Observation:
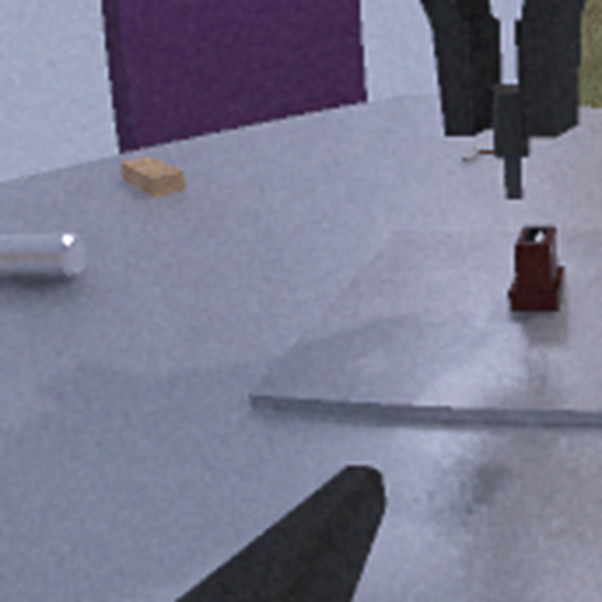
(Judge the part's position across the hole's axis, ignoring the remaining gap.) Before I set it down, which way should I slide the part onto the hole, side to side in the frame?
Right
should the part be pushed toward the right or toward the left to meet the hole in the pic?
toward the right
